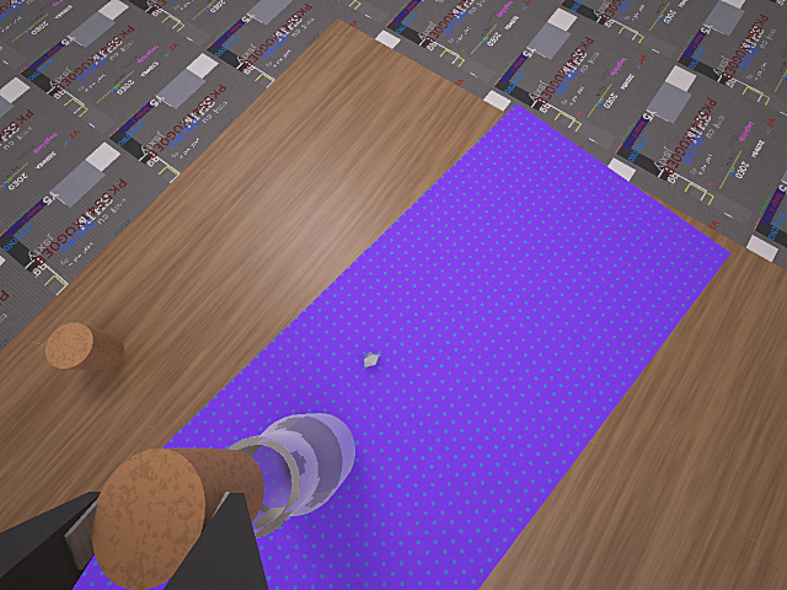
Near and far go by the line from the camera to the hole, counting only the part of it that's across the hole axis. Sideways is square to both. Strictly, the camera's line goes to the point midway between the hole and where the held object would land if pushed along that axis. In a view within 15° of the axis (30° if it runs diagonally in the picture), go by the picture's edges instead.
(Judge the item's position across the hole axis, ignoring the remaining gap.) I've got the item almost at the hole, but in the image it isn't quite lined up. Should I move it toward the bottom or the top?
bottom
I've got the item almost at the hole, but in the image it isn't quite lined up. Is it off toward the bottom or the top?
top
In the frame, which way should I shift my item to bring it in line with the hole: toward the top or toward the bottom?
bottom
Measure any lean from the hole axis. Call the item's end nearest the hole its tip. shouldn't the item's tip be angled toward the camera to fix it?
no
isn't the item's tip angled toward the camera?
yes
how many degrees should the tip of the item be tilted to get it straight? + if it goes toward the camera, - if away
-8°
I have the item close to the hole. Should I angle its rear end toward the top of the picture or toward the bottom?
Bottom
